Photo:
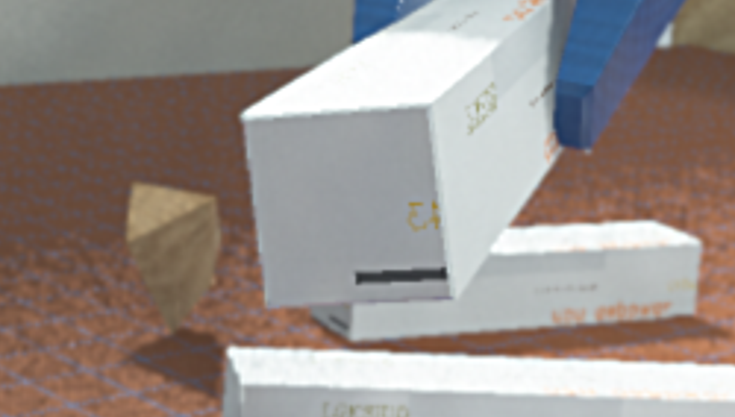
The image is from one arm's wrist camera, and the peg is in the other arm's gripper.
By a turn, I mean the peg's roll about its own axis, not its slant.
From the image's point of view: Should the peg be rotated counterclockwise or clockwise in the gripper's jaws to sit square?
clockwise
